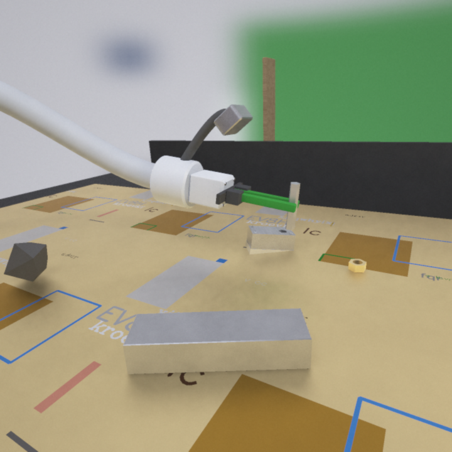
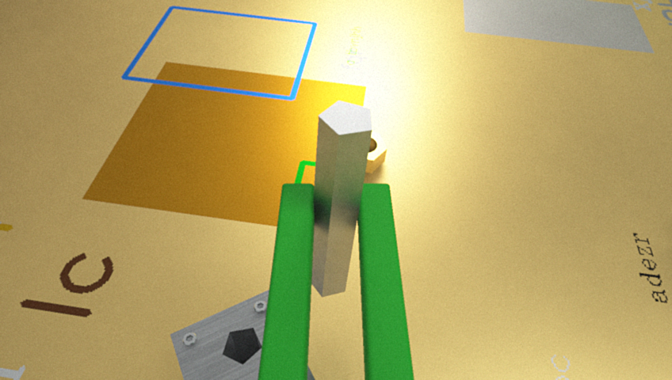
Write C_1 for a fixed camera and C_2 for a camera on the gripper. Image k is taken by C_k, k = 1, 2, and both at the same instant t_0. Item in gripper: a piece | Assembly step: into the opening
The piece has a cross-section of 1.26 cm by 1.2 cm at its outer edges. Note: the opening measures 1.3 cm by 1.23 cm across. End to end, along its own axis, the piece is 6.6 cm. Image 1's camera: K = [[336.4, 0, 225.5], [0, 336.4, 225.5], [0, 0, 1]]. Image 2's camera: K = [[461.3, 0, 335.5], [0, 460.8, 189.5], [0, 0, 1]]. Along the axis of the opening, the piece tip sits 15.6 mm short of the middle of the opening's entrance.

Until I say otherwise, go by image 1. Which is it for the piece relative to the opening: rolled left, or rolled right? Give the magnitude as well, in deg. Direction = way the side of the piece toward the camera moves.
Left, 28 deg

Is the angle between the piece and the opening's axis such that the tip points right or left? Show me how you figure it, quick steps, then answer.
Tip at [289, 228]
50 mm back along its center line: [293, 194]
If it were straight, that would be at [295, 193]
The difference has a component of 1.0 px left
At about 0.75 px/mm, that's 1.0 / 0.75 = 1.3 mm
Its tail end leans asin(1.3 / 50) = 1° that way, so its tip points right
So: Right

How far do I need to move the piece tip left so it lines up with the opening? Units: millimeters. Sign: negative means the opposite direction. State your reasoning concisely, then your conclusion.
Tip at [289, 228], opening at [282, 231]
Gap along the axis ≈ 15.6 mm
Pushed straight in, it lands at [288, 238]
Its miss has a component of 6.4 px right
Scale that way ≈ 0.69 px/mm
Offset = 6.4 / 0.69 = 9.3 mm
So: +9.3

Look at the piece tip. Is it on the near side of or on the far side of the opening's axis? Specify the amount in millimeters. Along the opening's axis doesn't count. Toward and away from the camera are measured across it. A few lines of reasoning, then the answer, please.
Image 1: tip at [289, 228], opening at [282, 231]
Image 2: tip at [328, 280], opening at [242, 344]
Let g be the gap along the axis, d the offset away from image 1's camera, and s the offset to the right in image 1
s ≈ 9.2 mm
In image 1 it looks 5.1 mm out along the axis: 0.95 g + 0.31 d = 5.1
In image 2 it looks 32.2 mm across the axis (right is positive): -0.96 d + 0.28 s = 32.2
Solving: g = 15.4 mm, d = -30.9 mm
So: Near side, 30.9 mm

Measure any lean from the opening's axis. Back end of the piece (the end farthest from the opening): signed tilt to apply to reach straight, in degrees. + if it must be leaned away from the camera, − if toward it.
6°

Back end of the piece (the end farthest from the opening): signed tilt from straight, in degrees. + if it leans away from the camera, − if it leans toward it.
-6°
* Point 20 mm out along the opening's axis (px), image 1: [284, 218]
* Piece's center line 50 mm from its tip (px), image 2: [341, 169]
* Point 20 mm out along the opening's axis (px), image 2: [230, 313]
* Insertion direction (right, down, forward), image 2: [0.02, 0.70, 0.71]
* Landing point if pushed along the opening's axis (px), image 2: [330, 305]

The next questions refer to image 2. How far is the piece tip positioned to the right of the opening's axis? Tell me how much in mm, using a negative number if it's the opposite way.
+31.5

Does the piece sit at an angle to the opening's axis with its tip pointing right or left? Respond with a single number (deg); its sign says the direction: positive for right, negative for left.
-5

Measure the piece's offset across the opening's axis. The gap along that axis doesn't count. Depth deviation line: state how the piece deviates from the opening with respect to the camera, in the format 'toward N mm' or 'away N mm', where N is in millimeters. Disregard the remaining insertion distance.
away 6.6 mm

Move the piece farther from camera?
No
